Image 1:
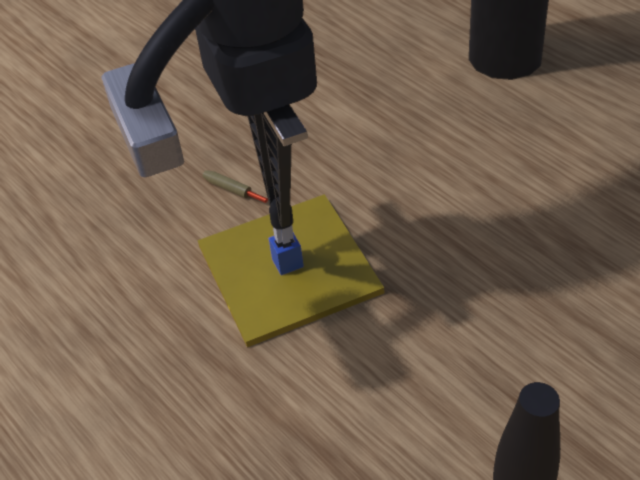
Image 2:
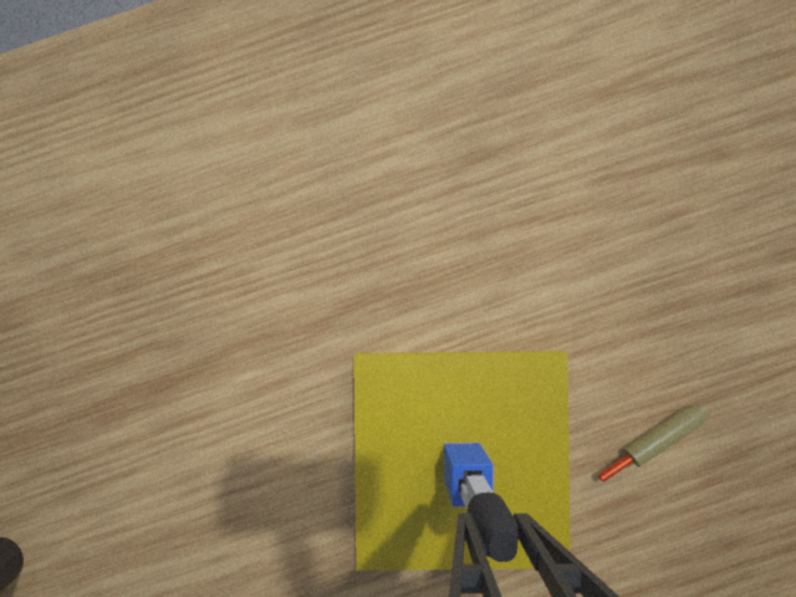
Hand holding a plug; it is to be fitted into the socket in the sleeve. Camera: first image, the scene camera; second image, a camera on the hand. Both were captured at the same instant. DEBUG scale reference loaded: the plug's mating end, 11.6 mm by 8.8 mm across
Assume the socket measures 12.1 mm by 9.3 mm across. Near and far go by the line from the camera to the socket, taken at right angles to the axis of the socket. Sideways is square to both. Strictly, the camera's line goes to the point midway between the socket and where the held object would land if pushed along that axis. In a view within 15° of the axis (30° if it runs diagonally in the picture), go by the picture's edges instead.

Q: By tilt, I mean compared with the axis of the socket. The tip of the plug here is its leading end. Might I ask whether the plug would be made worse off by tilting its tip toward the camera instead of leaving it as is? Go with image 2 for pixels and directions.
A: Yes
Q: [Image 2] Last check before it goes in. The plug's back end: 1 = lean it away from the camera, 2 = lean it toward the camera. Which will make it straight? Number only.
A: 2
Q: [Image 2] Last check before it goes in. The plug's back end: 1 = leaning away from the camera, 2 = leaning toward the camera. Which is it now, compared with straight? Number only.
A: 1
